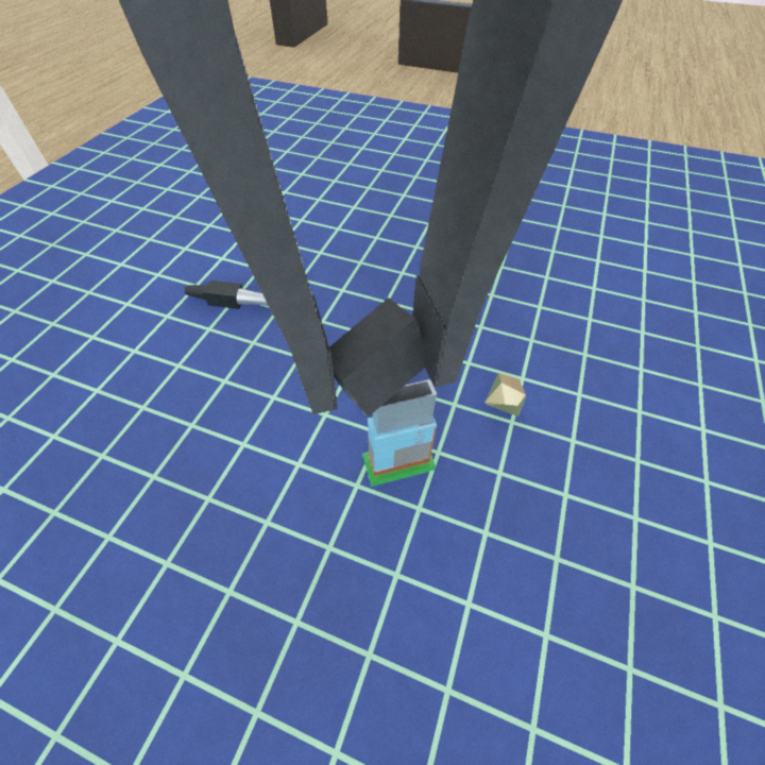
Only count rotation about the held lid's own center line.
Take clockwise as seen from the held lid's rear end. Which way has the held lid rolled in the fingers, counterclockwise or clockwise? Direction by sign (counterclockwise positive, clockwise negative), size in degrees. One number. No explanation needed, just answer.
22
